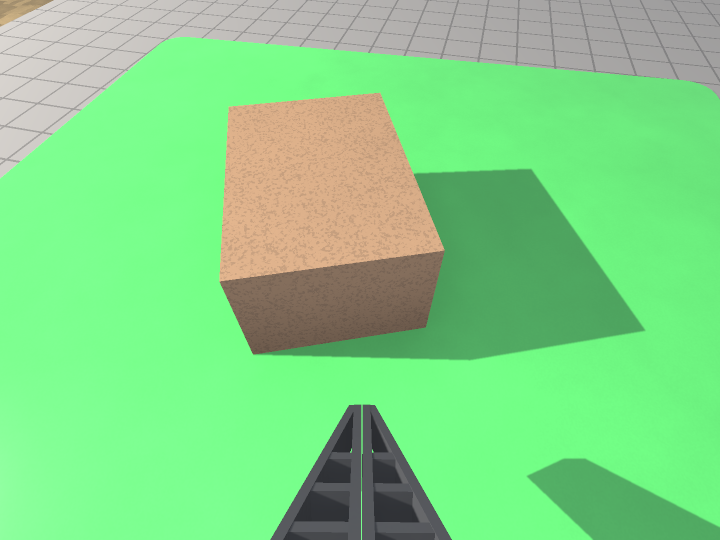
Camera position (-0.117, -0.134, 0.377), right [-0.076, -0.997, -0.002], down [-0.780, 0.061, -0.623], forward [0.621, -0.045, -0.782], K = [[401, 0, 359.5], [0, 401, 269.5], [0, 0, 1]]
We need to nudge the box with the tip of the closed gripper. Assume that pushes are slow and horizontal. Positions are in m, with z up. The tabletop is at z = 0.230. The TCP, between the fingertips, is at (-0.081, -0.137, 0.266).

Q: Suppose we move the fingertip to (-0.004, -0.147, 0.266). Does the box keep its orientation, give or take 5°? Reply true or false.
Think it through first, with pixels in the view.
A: The push goes from (362, 420) to (372, 219).
In the view, it goes mostly up.
The center of mass is at (322, 211). Projected to the push's height, it's at (320, 190).
The push's line passes right of the center of mass.
Pushing up, right of the center of mass, turns it counterclockwise.
Answer: false

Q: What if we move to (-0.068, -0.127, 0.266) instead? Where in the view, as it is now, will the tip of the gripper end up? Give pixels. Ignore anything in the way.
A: (326, 377)

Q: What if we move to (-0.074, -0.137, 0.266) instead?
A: (361, 395)

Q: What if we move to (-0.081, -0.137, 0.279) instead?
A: (362, 404)

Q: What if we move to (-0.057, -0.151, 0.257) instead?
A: (398, 351)
